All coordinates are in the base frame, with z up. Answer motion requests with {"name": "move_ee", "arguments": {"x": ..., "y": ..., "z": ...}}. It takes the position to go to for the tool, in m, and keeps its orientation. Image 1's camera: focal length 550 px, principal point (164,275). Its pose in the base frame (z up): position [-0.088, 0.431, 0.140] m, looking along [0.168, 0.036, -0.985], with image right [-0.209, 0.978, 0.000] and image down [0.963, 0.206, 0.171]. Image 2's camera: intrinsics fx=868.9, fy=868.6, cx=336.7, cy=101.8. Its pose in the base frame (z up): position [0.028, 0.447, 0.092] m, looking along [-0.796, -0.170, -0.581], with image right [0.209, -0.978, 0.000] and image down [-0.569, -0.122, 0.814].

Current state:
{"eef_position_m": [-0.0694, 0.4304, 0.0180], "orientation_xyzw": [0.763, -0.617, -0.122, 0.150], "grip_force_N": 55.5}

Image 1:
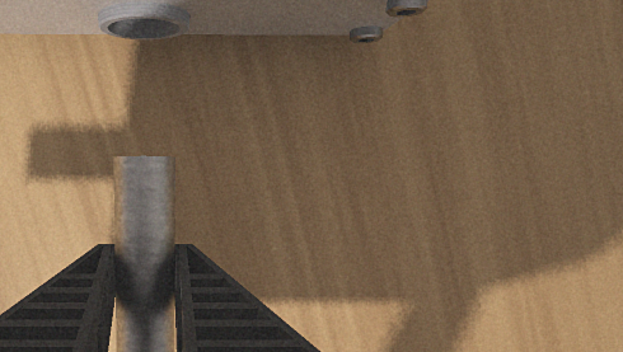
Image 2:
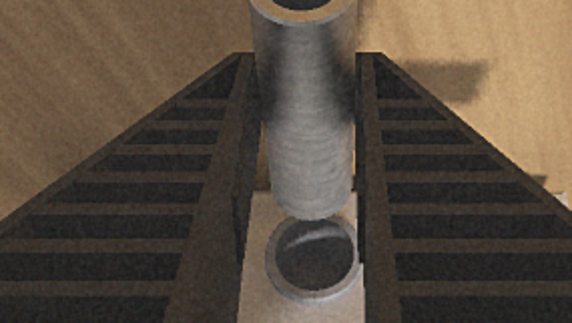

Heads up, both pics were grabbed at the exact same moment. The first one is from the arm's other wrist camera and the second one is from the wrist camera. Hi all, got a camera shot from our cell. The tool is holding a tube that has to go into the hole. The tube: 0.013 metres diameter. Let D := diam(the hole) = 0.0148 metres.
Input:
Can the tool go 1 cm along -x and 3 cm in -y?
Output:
{"name": "move_ee", "arguments": {"x": -0.0794, "y": 0.4004, "z": 0.0180}}
